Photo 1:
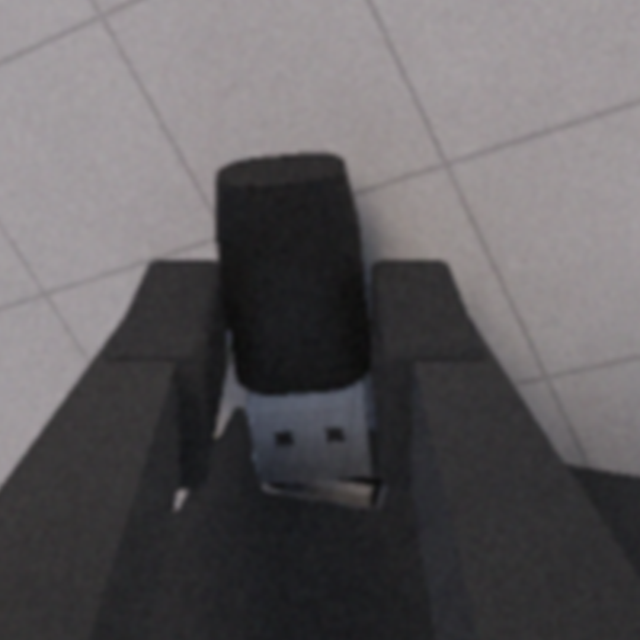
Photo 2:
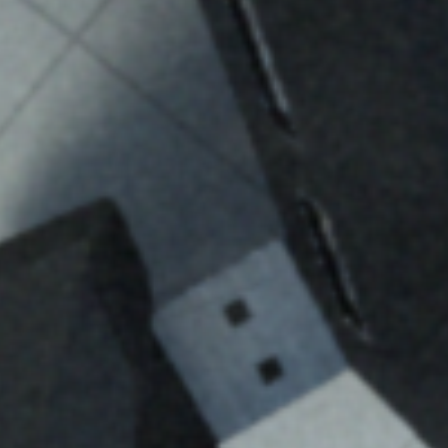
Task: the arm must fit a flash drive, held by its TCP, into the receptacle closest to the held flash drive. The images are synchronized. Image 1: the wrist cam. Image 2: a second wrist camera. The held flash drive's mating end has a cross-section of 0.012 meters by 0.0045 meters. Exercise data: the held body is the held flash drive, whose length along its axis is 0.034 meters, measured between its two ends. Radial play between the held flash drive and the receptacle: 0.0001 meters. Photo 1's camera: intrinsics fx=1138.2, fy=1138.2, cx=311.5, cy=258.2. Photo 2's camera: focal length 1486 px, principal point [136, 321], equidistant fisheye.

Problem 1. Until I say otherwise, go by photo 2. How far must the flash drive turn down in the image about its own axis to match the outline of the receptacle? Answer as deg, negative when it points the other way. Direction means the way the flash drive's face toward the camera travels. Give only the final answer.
+17
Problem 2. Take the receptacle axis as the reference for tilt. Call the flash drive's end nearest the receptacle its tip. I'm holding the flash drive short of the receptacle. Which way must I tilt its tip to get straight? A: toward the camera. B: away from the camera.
B
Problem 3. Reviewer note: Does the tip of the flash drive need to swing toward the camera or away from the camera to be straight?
The tip needs to swing 8° away from the camera.
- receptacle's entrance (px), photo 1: [325, 483]
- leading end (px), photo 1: [315, 469]
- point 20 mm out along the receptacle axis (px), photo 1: [320, 333]
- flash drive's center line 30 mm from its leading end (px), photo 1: [285, 210]
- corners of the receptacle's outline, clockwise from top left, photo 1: [279, 459], [385, 478], [374, 508], [265, 487]
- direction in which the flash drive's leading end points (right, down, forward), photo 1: [0.10, 0.91, 0.41]
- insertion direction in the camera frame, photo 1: [0.03, 0.85, 0.52]
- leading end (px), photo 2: [311, 296]
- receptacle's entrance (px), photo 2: [333, 265]
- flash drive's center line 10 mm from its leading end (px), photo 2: [199, 362]
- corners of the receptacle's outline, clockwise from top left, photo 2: [297, 190], [324, 213], [368, 338], [340, 312]
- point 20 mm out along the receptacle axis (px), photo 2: [108, 389]
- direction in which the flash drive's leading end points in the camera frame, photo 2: [0.86, -0.50, -0.03]
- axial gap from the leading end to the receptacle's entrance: 2.8 mm
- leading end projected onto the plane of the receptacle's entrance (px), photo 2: [343, 279]
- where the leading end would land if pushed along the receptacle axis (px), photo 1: [315, 489]
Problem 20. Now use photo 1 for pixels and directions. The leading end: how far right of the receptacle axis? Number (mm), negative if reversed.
-1.1
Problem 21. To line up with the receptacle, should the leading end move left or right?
right
